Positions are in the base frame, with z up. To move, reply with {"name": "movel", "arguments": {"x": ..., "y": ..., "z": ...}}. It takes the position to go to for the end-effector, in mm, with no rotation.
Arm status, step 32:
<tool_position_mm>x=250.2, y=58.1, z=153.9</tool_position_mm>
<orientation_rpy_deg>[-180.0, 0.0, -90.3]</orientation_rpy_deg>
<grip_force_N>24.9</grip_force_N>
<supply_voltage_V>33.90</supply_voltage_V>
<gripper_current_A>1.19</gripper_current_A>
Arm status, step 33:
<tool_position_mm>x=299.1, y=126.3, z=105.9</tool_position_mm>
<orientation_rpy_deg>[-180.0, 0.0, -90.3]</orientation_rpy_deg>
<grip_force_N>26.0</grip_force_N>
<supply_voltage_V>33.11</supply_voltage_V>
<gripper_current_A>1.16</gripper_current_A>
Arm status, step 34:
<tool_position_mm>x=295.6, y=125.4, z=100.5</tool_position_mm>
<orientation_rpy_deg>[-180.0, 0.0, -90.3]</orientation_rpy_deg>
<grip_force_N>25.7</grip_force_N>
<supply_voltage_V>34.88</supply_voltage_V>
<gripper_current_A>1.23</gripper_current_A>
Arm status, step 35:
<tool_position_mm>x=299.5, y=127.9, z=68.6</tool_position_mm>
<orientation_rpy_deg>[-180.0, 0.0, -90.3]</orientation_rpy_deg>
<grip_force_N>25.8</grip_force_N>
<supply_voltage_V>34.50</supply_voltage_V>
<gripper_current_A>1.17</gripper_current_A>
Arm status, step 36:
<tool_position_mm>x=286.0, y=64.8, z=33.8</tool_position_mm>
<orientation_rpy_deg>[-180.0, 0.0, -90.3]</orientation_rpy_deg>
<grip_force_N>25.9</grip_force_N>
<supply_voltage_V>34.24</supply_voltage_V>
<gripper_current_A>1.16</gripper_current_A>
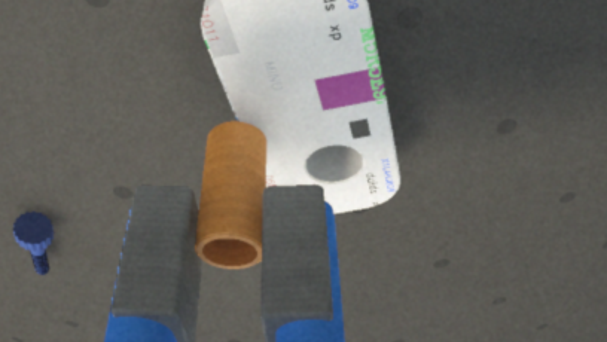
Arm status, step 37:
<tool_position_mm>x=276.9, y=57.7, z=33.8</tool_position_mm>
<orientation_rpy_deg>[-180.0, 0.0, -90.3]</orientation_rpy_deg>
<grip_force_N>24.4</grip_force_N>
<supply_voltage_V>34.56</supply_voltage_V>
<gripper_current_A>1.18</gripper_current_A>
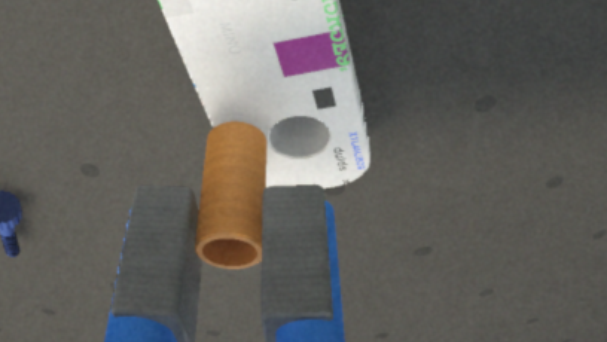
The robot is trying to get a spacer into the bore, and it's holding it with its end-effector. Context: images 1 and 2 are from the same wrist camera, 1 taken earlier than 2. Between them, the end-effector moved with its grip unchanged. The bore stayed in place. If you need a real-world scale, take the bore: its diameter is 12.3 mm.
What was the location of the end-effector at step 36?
x=286.0, y=64.8, z=33.8
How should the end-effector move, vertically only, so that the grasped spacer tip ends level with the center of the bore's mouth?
{"name": "movel", "arguments": {"x": 276.9, "y": 57.7, "z": 32.3}}
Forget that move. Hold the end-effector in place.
{"name": "movel", "arguments": {"x": 276.9, "y": 57.7, "z": 33.8}}
